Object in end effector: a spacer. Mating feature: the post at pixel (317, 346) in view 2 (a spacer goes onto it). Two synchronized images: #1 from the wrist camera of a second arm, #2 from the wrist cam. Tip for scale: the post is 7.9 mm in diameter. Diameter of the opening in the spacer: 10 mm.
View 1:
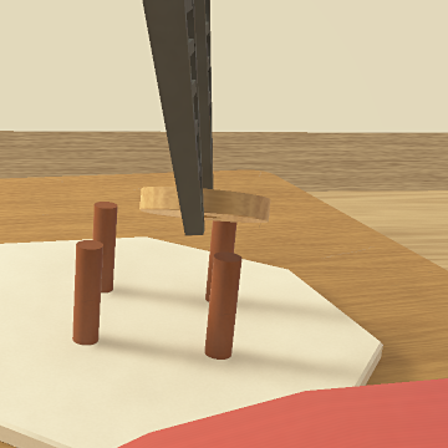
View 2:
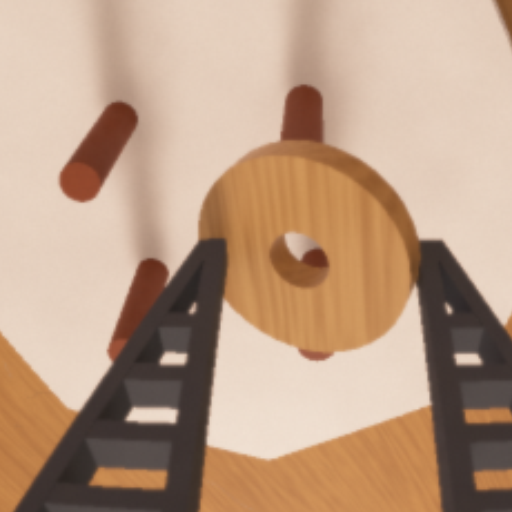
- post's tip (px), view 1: [89, 244]
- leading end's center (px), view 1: [203, 216]
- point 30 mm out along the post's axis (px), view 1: [94, 143]
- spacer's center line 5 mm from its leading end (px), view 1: [204, 198]
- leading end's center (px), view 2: [313, 241]
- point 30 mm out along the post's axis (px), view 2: [316, 459]
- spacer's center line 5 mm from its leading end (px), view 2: [301, 257]
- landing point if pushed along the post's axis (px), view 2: [314, 205]
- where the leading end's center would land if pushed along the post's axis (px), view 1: [199, 256]
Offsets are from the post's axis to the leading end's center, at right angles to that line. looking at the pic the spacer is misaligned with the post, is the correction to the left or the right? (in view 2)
to the right
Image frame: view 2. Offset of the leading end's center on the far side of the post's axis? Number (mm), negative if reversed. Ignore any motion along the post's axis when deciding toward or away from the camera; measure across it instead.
-31.6
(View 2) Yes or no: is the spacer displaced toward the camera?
Yes
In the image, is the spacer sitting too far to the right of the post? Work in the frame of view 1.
Yes
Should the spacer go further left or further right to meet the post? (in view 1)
left
